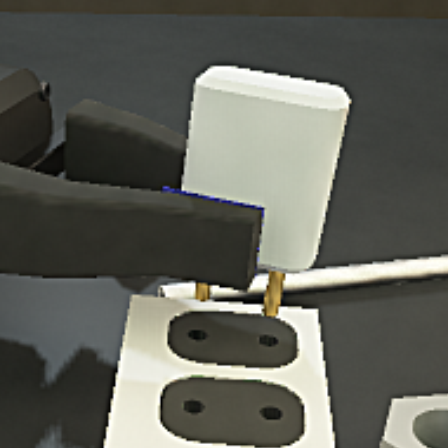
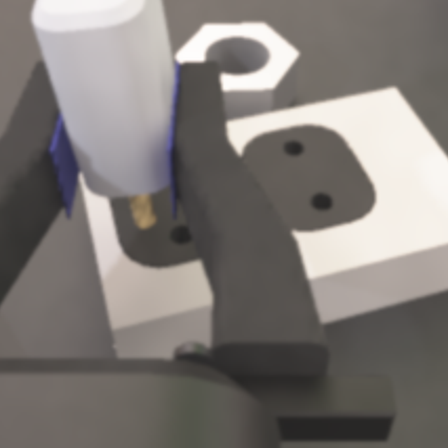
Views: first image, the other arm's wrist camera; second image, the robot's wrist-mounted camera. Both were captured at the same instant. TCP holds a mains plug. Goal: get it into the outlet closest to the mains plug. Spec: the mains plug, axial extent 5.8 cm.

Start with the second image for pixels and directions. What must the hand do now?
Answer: Tilt the mains plug's tail end 5° right and 2° towards the camera, pivoting on its leading end. Twist it 14° counterclockwise, as seen from its tail end. Shift the mains plug 0.5 cm right and 0.1 cm away from the camera. Then push it straight in.
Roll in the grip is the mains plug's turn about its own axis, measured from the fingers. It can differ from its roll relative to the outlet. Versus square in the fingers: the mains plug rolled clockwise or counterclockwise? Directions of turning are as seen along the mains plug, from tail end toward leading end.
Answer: Counterclockwise
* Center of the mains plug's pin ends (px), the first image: (235, 306)
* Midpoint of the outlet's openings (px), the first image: (232, 337)
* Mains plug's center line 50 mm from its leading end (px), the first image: (268, 116)
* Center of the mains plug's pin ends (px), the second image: (147, 190)
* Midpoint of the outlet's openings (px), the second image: (172, 204)
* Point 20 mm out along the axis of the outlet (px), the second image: (166, 143)
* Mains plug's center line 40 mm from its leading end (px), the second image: (112, 46)
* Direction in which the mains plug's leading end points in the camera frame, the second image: [0.09, 0.76, 0.64]
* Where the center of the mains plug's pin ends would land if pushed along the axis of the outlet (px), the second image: (150, 209)
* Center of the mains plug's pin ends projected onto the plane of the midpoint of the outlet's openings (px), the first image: (232, 327)
